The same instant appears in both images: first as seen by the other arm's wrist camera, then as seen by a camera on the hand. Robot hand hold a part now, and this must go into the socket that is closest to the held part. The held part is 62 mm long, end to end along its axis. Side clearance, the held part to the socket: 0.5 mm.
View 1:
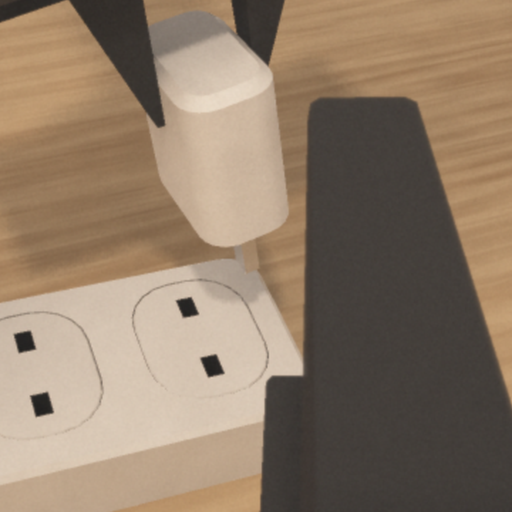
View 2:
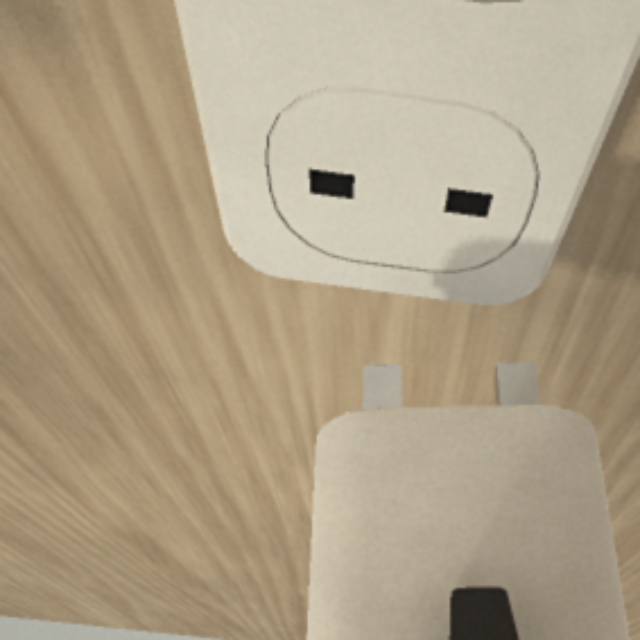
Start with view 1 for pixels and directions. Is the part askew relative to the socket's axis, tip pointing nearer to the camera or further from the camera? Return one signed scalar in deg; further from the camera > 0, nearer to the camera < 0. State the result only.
-1
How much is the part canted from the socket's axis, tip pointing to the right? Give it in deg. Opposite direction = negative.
+11
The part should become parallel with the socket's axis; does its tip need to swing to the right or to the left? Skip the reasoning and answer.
Left
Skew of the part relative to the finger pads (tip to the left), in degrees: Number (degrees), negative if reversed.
0
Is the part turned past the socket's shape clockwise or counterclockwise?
counterclockwise
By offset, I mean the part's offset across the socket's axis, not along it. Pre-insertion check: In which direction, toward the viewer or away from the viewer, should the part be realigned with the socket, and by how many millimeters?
Toward the viewer, 15 mm
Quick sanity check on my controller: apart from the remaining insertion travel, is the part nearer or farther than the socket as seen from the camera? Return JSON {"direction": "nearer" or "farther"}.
{"direction": "farther"}
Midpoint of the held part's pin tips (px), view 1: [230, 241]
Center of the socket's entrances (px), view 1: [199, 335]
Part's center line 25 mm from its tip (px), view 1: [218, 171]
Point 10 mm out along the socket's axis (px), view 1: [201, 312]
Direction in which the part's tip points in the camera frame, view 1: [0.15, 0.75, 0.64]
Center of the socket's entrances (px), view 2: [400, 193]
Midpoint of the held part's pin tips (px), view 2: [447, 369]
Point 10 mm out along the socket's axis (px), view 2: [394, 245]
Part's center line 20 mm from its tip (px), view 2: [453, 469]
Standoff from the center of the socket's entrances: 23 mm
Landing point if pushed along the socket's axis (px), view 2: [458, 253]
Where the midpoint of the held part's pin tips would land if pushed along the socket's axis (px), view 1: [224, 298]
